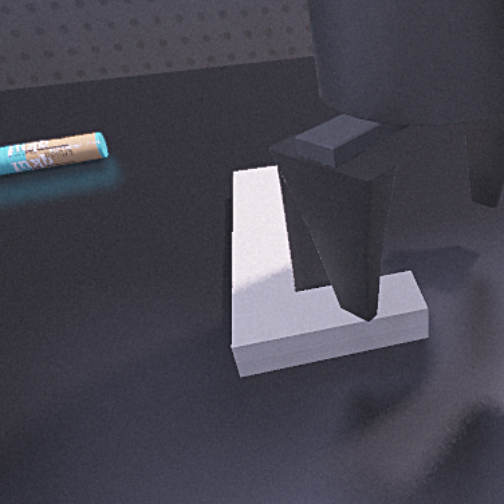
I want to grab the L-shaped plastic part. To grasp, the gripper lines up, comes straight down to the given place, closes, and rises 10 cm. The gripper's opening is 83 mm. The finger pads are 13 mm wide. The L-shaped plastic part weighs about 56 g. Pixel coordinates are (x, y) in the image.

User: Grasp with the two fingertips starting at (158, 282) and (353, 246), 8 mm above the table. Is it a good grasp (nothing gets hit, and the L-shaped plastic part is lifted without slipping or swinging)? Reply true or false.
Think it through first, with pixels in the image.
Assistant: Way in: clear.
The fingers overlap it by 7 mm from their tips.
Width at the pads: 22 mm
Once gripped, the pads press on it head-on.
Weight: about 56 g
Center of mass: (284, 262), 9 mm horizontally from the middle of where it's gripped
The pads can hold that.
Answer: true
